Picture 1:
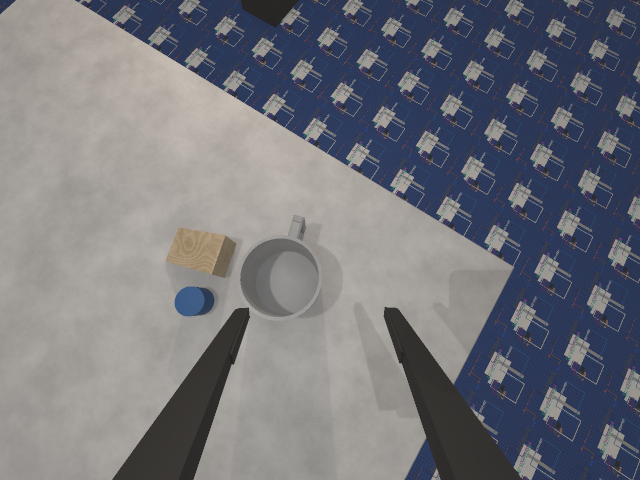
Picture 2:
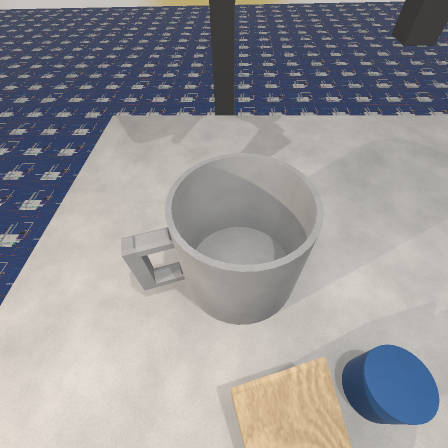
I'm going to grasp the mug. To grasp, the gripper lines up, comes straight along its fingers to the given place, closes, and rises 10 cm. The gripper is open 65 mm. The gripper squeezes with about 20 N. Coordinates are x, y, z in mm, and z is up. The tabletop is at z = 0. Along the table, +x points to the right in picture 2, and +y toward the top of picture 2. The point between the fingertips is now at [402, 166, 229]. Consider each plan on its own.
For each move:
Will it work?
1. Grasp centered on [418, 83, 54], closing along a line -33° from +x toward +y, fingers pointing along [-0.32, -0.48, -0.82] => Yes
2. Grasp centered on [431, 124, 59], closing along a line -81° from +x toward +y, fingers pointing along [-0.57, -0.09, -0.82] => No
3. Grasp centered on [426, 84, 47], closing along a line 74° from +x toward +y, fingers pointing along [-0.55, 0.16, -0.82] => No
